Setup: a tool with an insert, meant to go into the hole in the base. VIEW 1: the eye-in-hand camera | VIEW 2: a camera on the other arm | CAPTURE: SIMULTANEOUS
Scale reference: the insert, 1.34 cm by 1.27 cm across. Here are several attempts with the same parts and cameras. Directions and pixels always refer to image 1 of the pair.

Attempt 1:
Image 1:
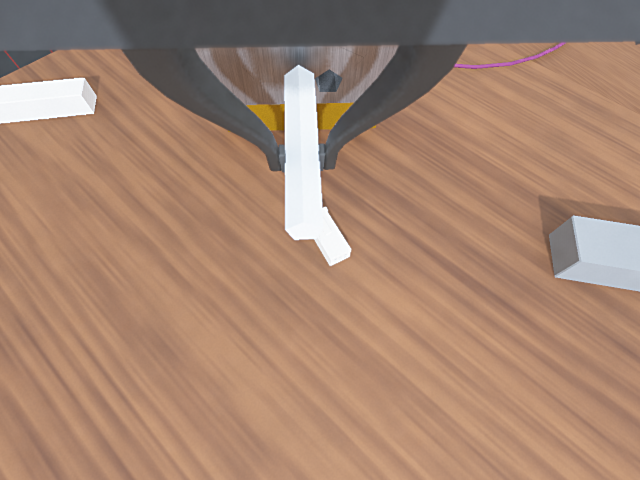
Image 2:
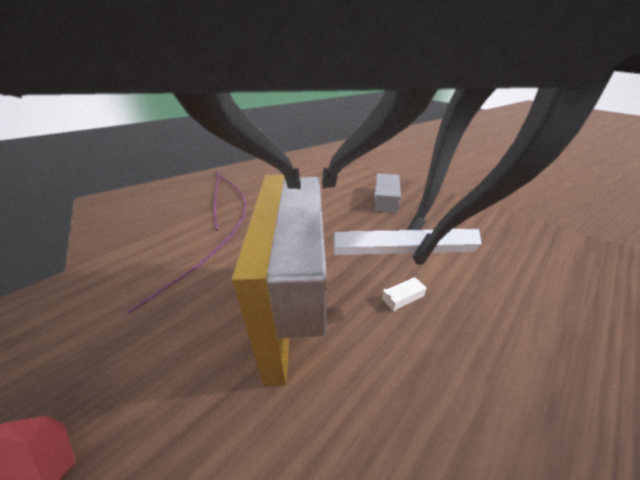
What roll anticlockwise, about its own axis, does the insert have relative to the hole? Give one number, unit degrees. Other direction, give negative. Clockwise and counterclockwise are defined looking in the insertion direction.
2

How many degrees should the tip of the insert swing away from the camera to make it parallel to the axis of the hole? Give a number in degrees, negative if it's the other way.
1

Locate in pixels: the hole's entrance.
(328, 82)

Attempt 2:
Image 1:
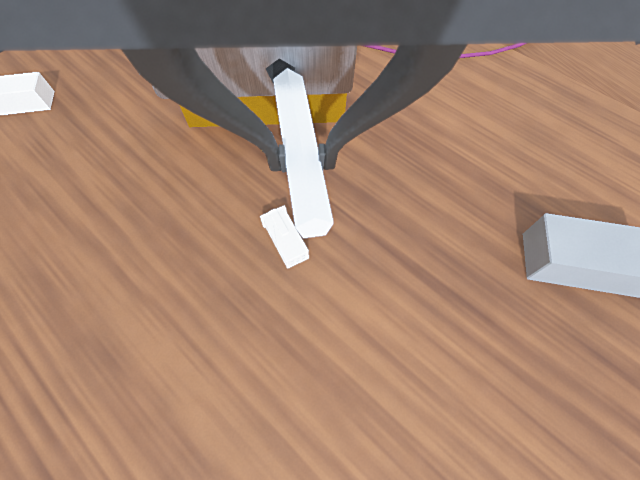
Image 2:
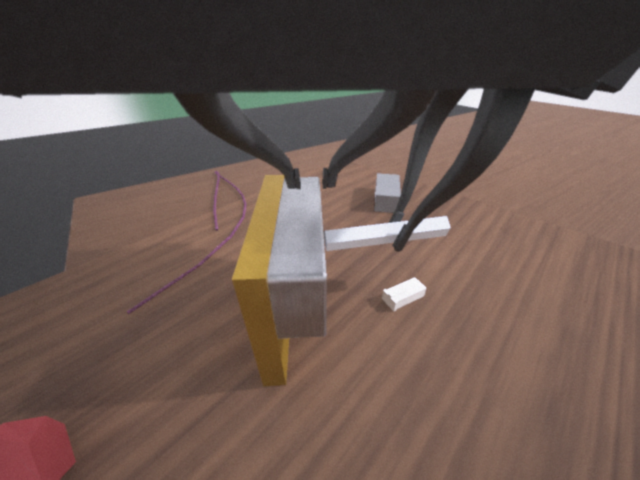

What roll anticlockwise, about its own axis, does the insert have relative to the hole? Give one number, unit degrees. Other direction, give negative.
-1

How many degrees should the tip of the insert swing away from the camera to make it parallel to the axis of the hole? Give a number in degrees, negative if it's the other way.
-2

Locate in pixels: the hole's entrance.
(280, 72)

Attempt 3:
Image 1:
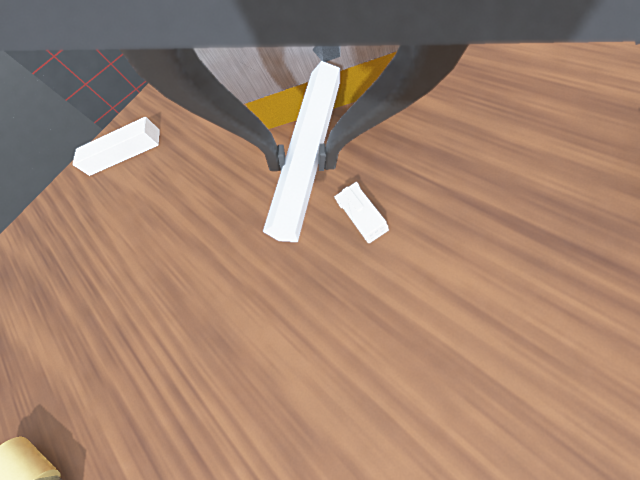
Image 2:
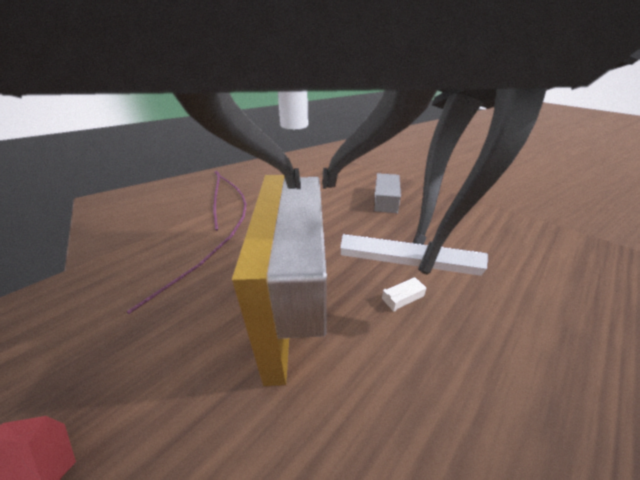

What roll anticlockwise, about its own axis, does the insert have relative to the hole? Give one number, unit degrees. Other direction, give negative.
2

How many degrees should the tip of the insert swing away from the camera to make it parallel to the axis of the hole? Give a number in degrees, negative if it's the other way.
4

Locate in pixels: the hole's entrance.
(327, 49)

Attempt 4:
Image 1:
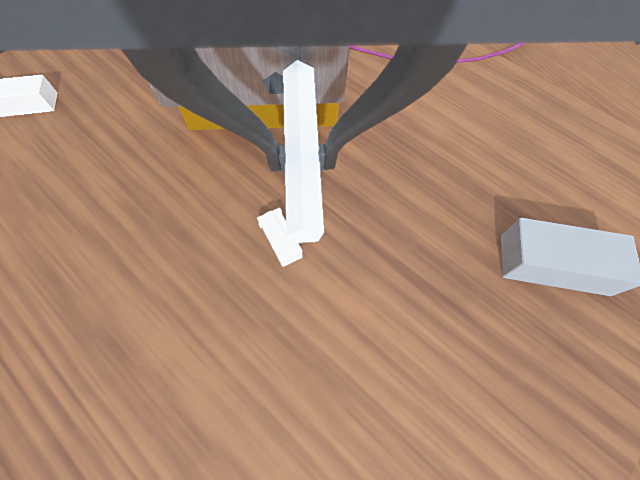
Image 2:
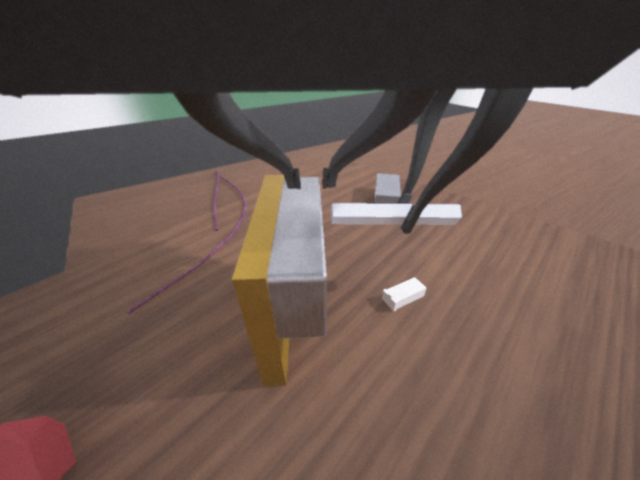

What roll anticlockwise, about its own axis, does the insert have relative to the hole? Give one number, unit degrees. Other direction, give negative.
5

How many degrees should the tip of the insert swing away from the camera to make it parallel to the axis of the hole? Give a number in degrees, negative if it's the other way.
3

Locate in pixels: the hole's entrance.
(276, 84)

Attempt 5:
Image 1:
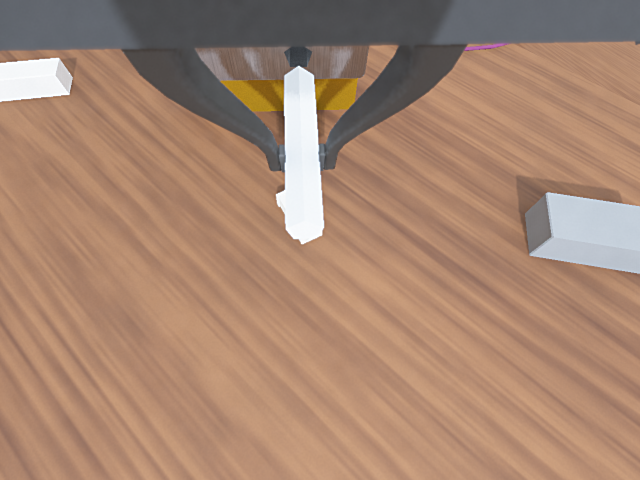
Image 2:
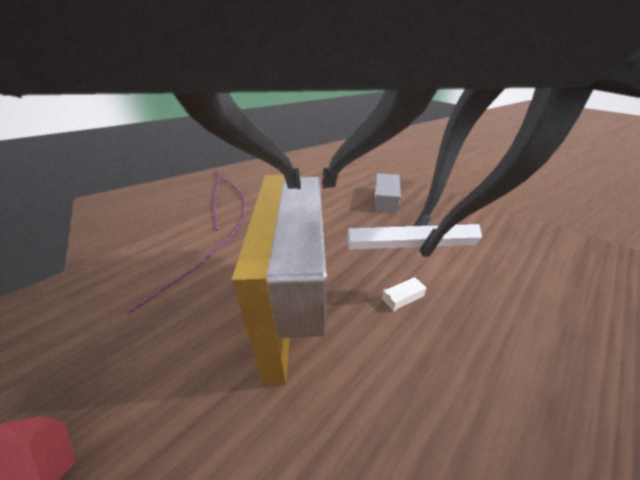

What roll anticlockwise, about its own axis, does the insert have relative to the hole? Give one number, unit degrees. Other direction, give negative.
0

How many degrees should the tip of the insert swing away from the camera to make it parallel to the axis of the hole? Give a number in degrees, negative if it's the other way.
0

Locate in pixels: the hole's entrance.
(298, 56)
